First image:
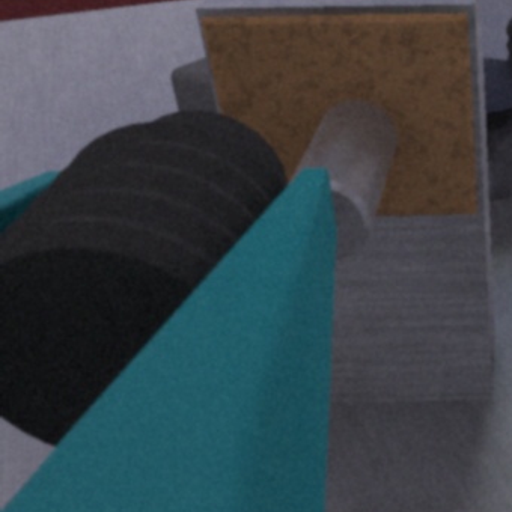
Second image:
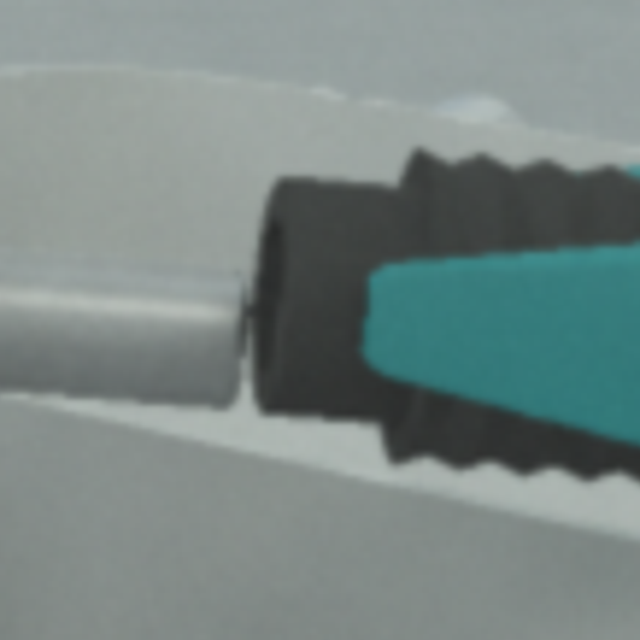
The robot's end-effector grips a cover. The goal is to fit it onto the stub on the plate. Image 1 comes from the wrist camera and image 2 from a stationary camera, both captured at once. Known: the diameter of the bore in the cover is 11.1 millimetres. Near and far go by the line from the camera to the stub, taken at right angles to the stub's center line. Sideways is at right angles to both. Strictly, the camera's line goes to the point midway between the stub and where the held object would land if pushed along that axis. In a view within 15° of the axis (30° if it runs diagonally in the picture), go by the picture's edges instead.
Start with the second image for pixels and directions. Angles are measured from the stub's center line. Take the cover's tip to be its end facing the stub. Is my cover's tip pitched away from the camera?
No.
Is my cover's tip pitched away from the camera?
No.
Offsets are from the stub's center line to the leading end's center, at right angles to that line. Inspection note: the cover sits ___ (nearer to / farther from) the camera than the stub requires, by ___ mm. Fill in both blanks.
Nearer to, 12.3 mm
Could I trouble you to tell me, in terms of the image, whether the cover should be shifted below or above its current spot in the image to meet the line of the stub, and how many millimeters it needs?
Below, 3.3 mm
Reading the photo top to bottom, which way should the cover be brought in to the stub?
Toward the bottom
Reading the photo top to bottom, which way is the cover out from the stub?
Toward the top
